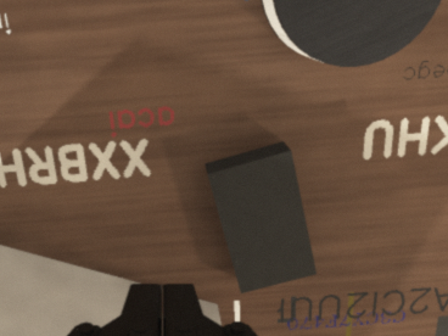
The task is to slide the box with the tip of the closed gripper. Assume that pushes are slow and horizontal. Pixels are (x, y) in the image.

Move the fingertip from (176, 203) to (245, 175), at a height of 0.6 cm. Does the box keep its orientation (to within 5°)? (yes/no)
no
